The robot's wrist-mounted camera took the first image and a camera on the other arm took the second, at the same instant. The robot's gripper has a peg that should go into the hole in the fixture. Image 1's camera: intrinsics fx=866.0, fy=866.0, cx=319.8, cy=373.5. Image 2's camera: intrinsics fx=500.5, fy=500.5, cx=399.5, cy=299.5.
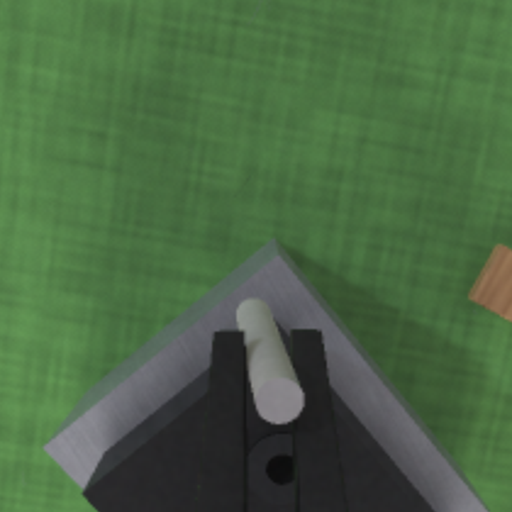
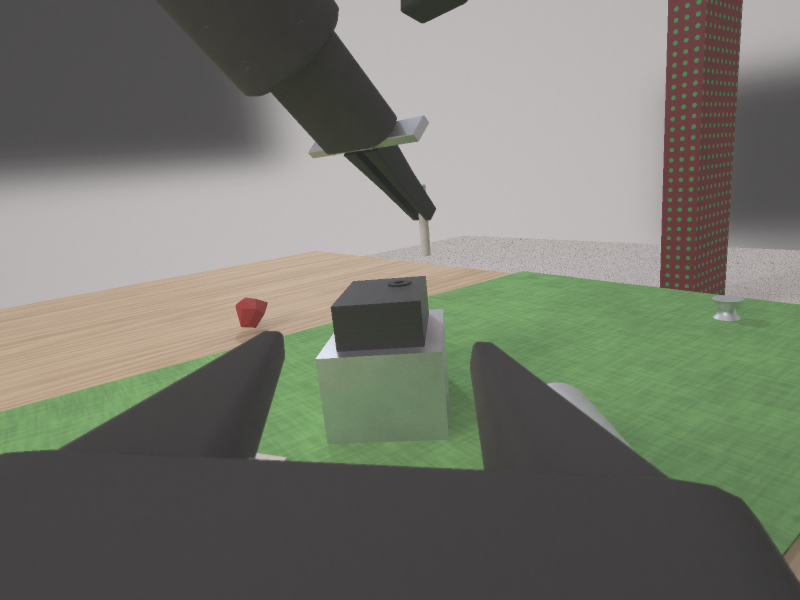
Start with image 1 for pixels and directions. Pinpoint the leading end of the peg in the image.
(253, 315)
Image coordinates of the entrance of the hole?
(282, 469)
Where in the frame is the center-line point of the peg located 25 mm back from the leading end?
(264, 350)
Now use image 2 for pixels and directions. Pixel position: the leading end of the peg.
(426, 255)
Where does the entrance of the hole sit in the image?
(399, 282)
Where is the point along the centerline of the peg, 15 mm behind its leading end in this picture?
(424, 234)
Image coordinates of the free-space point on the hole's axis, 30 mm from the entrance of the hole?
(395, 238)
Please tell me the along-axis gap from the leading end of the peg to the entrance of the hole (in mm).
12
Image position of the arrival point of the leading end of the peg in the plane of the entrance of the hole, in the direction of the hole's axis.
(427, 271)
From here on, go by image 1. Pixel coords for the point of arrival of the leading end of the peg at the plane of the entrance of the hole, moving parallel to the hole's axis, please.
(253, 305)
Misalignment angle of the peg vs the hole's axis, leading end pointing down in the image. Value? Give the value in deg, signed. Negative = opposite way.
-4
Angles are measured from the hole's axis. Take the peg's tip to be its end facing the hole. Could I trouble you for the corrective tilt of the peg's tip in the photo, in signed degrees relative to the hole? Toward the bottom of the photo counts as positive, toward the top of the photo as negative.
+4°
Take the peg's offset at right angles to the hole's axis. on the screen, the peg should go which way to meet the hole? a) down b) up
a
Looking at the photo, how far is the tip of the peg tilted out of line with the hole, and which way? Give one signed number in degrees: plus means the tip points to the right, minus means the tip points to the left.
-4°
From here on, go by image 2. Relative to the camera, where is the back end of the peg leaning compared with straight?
Toward the camera
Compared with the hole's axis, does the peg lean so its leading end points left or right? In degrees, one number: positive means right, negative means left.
0
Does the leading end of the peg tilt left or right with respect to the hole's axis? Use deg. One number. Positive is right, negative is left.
0
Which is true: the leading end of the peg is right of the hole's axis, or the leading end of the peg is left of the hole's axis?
Right
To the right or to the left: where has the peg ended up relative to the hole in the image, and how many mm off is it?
To the right, 20 mm
